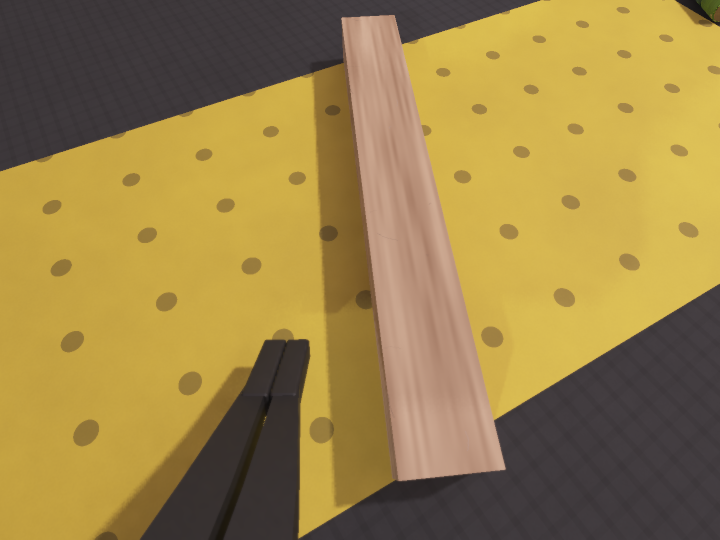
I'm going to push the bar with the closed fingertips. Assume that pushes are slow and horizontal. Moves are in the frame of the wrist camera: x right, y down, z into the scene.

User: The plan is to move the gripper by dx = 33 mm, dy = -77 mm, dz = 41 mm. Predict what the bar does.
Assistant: It slides along with almost no turn.

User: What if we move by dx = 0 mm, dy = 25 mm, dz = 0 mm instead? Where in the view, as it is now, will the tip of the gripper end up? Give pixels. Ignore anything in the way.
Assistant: (287, 418)

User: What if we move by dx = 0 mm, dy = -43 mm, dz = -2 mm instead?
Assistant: (286, 230)
